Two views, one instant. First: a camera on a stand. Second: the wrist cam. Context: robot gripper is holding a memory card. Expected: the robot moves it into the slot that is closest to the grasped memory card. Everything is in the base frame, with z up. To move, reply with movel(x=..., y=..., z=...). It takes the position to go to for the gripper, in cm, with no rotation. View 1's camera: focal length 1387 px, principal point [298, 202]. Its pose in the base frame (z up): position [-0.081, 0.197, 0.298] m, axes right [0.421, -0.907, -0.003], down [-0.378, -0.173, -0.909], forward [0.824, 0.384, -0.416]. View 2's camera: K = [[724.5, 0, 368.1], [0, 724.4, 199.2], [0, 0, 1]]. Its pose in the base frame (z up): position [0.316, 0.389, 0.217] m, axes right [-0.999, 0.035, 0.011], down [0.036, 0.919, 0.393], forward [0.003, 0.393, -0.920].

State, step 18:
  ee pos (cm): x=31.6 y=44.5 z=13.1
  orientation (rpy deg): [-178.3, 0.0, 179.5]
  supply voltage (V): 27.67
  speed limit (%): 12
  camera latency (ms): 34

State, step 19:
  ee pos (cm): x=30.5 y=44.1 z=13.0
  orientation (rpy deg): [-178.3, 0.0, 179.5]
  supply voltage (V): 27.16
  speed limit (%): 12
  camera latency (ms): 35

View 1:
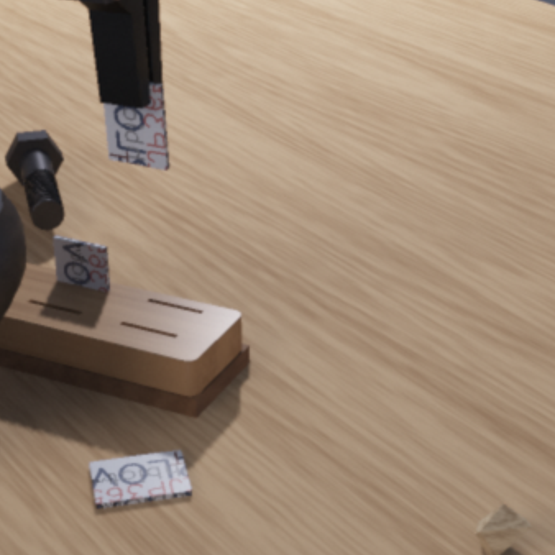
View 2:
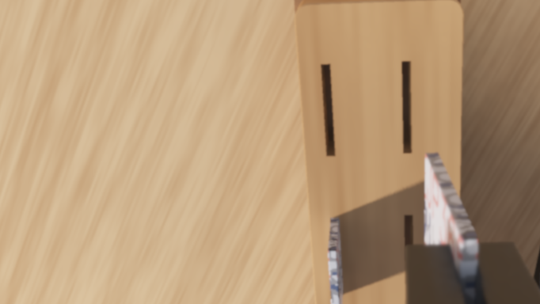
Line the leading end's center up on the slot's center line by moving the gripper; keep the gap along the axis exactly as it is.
movel(x=30.5, y=44.1, z=13.0)
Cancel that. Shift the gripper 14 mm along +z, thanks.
movel(x=30.5, y=44.1, z=14.4)
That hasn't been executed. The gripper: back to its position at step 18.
movel(x=31.6, y=44.5, z=13.1)
